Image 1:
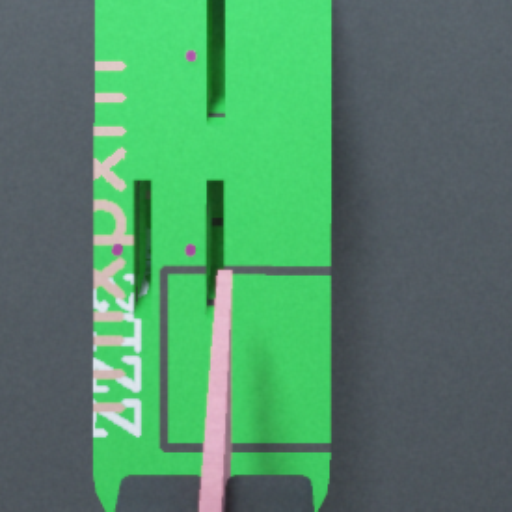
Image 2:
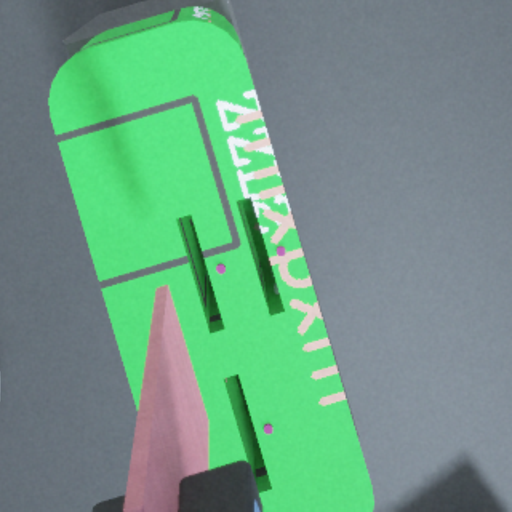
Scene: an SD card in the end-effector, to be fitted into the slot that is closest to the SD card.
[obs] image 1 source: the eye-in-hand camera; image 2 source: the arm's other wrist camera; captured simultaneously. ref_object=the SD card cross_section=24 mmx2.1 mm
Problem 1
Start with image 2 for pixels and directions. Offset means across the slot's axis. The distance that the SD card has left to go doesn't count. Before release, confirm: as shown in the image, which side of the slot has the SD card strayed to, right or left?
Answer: Left
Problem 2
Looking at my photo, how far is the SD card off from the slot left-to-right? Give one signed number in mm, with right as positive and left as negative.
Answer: -2.8 mm
